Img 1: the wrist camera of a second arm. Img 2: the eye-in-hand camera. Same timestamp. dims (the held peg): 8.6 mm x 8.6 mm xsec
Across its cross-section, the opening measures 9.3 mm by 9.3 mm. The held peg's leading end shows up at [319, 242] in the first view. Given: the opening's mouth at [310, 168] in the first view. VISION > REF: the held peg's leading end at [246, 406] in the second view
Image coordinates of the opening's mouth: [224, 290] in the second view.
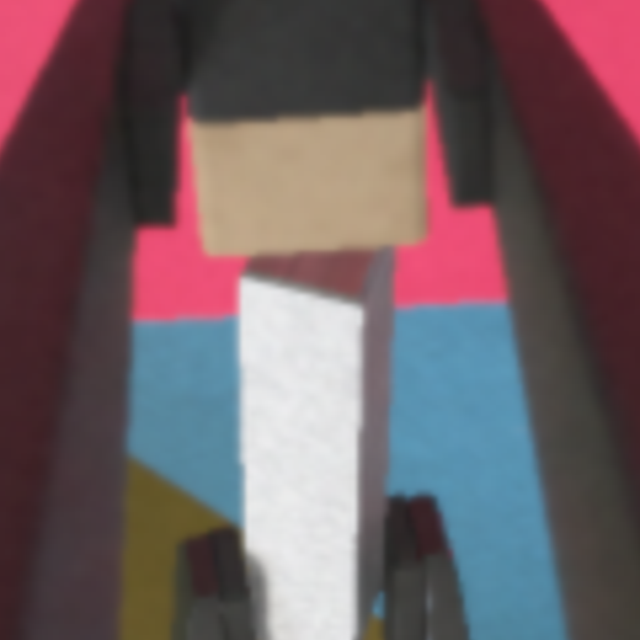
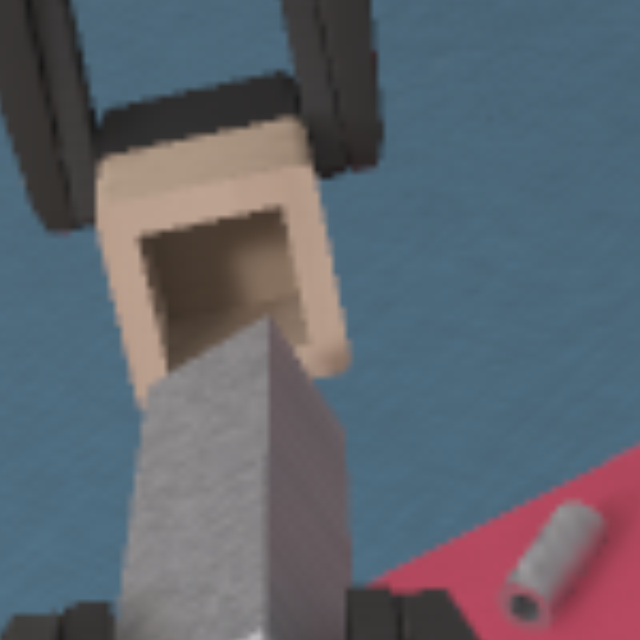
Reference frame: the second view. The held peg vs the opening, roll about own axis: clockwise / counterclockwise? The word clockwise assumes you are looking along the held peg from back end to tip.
Counterclockwise
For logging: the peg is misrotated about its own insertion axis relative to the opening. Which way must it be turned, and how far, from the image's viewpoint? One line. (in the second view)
clockwise 21 degrees
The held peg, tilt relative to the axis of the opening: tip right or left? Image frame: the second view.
Right
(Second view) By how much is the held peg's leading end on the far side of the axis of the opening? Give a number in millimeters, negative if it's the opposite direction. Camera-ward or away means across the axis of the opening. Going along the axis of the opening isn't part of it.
3.6
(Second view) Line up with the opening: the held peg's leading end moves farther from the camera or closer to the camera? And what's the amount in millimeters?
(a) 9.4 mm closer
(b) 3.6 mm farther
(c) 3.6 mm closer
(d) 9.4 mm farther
c
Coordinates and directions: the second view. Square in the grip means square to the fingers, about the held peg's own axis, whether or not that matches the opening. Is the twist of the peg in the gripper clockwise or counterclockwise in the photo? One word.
counterclockwise
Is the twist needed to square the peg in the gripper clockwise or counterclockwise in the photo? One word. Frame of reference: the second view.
clockwise
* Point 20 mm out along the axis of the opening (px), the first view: [323, 368]
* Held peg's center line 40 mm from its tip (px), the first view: [317, 584]
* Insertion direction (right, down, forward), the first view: [-0.06, -0.75, -0.65]
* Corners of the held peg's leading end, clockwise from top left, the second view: [157, 386], [267, 321], [334, 425], [226, 488]
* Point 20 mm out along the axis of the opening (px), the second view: [234, 401]
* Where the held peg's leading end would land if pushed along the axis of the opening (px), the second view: [240, 344]
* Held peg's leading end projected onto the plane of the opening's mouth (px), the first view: [312, 126]
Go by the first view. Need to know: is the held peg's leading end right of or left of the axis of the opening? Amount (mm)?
Right, 0.3 mm
